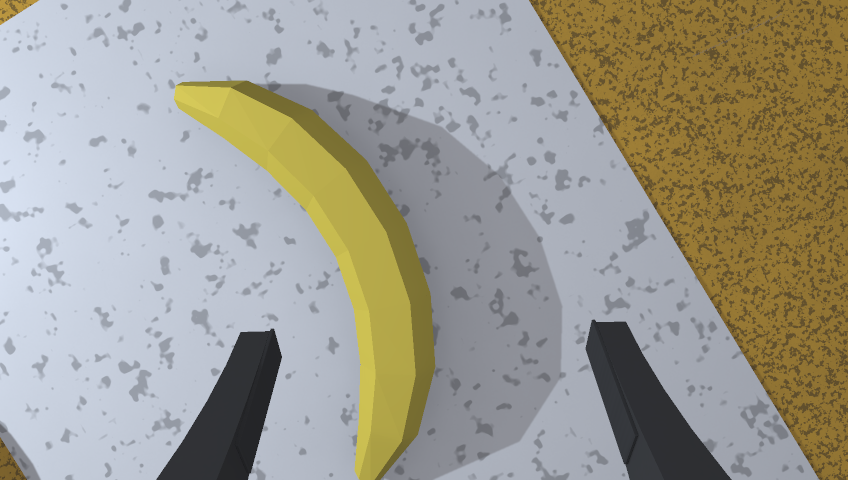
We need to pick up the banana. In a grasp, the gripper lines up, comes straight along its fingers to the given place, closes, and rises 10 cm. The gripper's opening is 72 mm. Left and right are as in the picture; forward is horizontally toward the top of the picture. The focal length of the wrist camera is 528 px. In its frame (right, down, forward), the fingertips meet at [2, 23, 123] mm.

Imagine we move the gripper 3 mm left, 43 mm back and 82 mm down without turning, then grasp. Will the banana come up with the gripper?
Yes.

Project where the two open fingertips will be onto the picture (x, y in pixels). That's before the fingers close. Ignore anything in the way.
[330, 406] and [515, 402]
